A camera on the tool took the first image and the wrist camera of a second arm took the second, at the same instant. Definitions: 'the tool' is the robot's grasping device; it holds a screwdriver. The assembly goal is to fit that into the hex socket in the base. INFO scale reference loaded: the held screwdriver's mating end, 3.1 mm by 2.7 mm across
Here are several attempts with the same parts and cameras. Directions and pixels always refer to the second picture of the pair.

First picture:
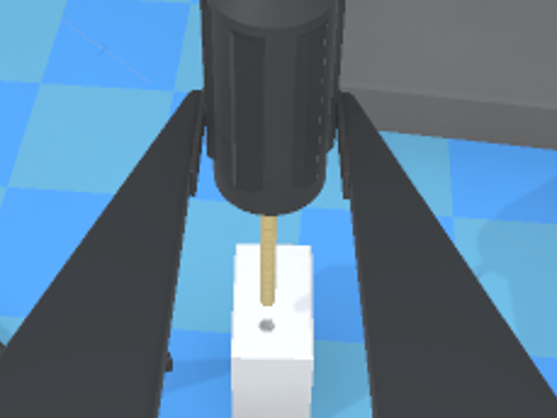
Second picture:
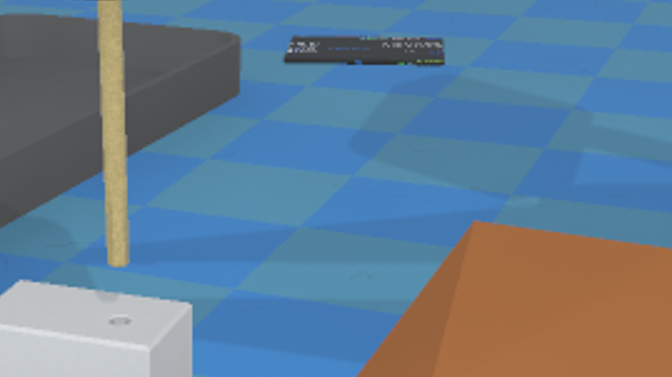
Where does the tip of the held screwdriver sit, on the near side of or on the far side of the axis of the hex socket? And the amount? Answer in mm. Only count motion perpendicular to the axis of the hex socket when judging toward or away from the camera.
0 mm

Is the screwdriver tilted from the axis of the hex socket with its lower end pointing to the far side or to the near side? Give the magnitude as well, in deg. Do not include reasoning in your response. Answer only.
0 degrees
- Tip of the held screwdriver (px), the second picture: (118, 263)
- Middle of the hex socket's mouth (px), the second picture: (120, 320)

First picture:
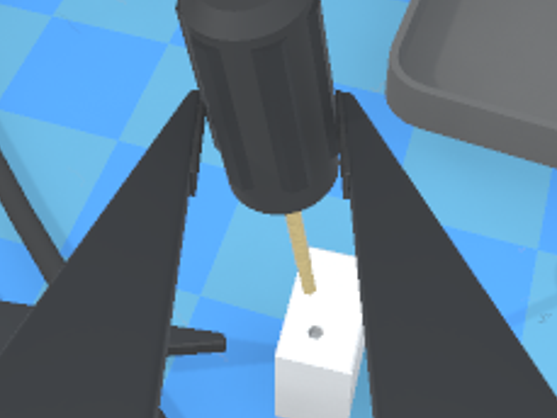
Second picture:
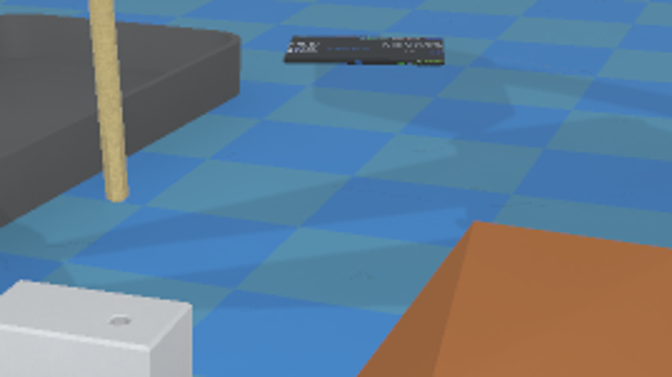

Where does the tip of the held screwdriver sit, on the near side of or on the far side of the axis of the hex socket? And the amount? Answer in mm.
Near side, 2 mm

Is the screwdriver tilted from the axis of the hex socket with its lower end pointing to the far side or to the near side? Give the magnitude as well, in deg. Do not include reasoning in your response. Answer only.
Far side, 7 degrees
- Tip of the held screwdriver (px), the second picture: (117, 198)
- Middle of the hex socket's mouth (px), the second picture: (120, 320)

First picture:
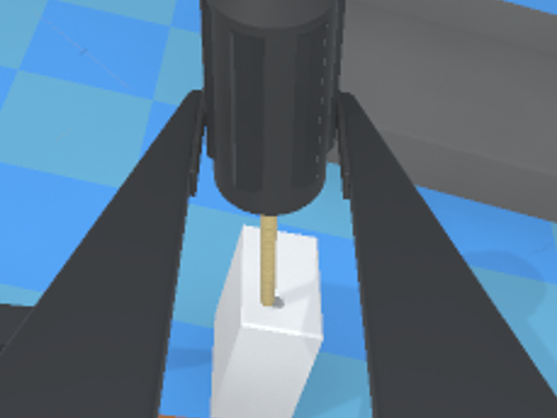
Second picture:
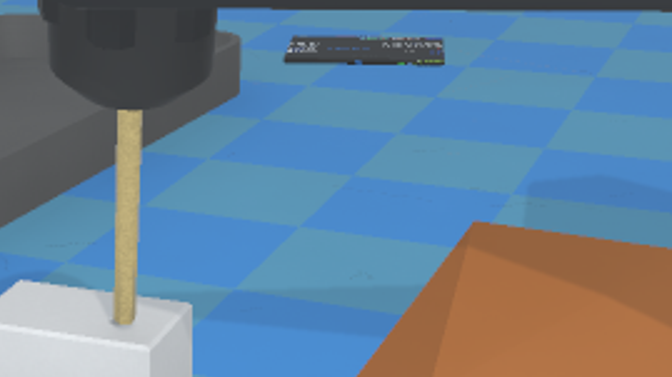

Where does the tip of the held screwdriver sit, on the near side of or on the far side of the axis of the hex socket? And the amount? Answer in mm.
Near side, 3 mm

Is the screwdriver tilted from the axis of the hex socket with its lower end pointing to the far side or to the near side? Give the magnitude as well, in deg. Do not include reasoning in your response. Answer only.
Far side, 15 degrees
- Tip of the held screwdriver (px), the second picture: (124, 319)
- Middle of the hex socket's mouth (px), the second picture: (120, 320)
